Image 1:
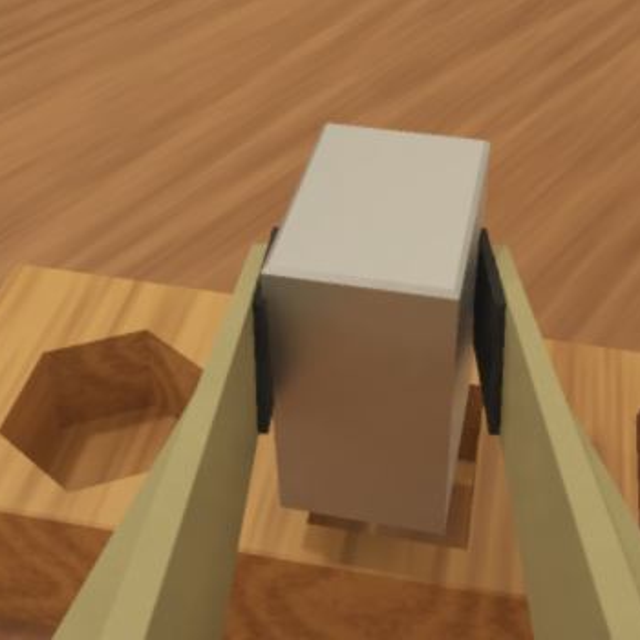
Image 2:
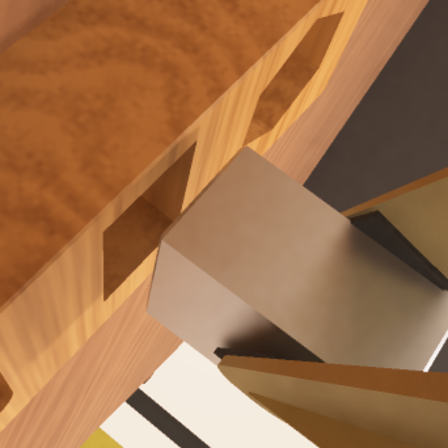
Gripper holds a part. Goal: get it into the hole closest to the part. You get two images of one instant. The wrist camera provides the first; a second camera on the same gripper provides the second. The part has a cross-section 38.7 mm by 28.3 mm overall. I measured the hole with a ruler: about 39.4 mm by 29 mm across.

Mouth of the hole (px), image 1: (402, 450)
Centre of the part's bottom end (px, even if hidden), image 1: (382, 436)
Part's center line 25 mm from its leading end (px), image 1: (383, 339)
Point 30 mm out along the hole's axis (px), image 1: (410, 339)
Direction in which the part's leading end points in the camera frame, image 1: [0.00, 0.79, 0.61]
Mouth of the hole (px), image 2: (146, 228)
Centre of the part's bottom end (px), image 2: (189, 233)
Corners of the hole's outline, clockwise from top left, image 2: (102, 232), (197, 139), (177, 225), (103, 302)
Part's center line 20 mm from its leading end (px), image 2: (261, 287)
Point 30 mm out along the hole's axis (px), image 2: (248, 310)
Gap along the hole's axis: 9.2 mm
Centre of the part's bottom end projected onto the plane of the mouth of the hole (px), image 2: (157, 208)
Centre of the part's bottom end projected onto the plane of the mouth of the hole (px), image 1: (380, 468)
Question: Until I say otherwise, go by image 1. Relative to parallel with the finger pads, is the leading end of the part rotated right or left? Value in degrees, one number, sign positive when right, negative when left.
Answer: 0
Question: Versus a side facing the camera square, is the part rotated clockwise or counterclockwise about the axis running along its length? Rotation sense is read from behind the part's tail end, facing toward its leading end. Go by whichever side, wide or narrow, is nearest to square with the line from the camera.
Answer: Clockwise
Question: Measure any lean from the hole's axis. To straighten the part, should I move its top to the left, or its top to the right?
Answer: Top to the right
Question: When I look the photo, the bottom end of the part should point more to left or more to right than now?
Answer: left
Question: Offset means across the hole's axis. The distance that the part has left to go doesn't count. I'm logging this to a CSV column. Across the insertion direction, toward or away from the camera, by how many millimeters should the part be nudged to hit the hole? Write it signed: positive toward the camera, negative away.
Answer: -4.7
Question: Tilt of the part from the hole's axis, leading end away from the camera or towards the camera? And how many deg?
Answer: 0 degrees
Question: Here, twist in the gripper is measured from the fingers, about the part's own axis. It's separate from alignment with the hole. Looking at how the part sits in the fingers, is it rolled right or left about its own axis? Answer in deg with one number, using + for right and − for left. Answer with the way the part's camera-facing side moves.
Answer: -11
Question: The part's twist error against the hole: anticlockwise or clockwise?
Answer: The twist error is clockwise.
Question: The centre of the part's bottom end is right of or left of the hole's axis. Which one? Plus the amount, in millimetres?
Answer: 3.8 mm left
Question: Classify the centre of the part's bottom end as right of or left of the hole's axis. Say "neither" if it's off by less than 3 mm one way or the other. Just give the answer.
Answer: Left
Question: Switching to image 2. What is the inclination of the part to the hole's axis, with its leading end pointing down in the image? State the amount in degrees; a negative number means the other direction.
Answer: 2
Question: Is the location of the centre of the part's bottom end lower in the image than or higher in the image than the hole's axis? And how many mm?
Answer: 5.1 mm higher
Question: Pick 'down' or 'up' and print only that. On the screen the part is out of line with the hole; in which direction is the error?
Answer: up
